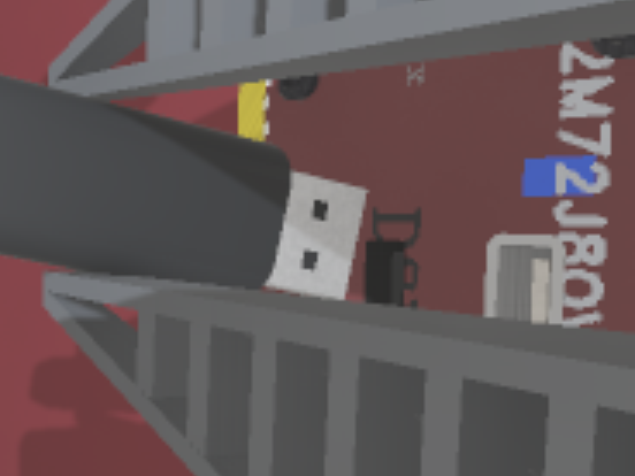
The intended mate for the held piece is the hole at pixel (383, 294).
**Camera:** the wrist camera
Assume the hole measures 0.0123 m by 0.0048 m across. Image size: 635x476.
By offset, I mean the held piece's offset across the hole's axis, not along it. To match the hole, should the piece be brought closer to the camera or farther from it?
Farther

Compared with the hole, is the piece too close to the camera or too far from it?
Too close

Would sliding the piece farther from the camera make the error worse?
No

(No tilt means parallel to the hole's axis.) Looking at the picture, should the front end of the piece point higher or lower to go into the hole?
higher

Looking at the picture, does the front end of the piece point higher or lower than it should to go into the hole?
lower

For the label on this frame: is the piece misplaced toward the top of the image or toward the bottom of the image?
Top

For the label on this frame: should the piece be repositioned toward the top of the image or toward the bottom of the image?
Bottom

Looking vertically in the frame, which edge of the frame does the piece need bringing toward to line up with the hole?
The bottom edge
